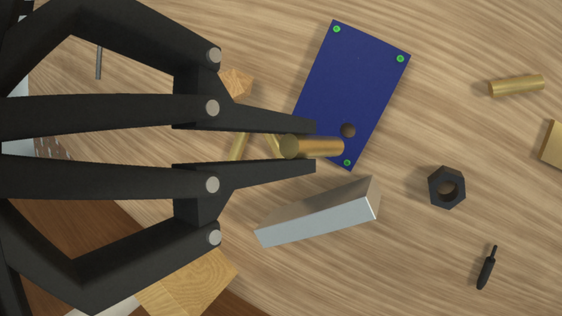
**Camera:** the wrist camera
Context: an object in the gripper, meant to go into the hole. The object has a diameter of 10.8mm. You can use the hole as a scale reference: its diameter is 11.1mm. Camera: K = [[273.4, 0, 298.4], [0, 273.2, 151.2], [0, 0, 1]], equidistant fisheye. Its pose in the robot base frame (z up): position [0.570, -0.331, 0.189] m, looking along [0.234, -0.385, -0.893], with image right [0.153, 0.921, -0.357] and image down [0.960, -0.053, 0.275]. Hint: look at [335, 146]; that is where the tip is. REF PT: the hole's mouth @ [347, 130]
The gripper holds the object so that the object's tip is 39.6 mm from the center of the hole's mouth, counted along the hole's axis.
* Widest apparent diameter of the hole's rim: 16 px
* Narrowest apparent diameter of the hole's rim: 16 px
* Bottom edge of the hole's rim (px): [347, 138]
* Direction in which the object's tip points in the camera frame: [0.59, -0.01, 0.81]
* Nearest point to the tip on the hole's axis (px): [333, 145]
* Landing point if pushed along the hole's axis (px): [349, 131]
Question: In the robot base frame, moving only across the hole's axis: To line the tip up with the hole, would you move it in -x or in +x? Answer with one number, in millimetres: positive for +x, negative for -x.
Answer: -0.7
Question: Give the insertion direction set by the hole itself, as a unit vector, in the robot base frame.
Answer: [0.00, 0.00, -1.00]
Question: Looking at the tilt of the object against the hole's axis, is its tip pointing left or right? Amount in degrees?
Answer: 16° right
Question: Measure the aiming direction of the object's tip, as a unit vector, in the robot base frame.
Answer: [0.27, 0.23, -0.94]
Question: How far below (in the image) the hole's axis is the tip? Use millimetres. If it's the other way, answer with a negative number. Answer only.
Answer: 0.5
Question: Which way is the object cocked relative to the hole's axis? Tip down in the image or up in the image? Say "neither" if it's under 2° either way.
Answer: Down
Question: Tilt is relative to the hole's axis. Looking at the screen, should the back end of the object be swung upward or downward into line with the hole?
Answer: downward
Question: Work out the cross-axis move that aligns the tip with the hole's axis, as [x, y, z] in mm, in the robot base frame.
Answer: [-0.7, -1.0, 0.0]
